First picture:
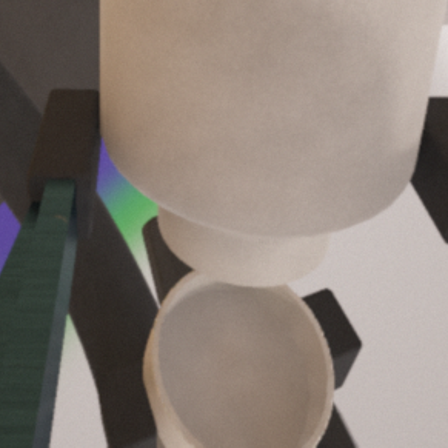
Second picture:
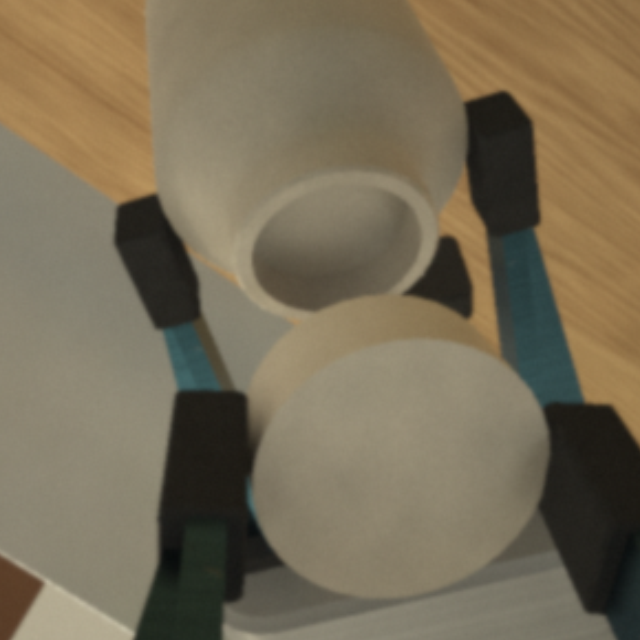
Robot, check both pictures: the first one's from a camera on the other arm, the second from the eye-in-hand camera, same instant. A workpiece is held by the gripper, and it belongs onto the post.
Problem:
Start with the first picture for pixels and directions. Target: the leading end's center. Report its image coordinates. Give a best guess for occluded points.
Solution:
[242, 355]
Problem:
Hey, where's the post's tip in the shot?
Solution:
[241, 221]
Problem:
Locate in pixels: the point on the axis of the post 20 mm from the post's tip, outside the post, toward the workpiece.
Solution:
[235, 293]
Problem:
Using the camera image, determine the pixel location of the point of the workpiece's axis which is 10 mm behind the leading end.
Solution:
[233, 369]
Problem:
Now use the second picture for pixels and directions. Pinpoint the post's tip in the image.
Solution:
[337, 252]
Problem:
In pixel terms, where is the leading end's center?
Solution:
[374, 418]
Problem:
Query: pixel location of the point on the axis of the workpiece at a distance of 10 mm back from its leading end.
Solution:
[391, 453]
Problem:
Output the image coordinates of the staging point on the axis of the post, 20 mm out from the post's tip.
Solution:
[361, 337]
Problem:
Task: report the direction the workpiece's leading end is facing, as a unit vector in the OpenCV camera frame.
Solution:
[-0.10, -0.34, 0.94]
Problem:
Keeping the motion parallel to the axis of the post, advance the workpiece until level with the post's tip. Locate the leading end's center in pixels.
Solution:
[336, 280]
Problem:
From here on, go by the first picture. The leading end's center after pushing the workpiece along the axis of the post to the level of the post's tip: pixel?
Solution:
[254, 244]
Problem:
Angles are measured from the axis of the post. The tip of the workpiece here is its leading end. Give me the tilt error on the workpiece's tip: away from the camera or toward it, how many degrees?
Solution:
Toward the camera, 21°
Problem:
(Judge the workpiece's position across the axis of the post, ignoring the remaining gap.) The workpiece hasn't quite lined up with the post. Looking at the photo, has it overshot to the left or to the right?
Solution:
It has overshot to the right.
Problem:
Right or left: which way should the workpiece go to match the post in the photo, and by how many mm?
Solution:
Left, 3 mm
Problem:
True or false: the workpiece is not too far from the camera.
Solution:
True
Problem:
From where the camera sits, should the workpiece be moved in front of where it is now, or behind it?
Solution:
behind
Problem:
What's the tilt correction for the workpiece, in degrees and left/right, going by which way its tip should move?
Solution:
11° left
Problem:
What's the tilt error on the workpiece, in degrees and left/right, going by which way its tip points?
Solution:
11° right
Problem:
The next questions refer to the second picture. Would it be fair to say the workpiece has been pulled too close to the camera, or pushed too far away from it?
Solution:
pushed
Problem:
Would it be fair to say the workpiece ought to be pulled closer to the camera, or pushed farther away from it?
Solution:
pulled
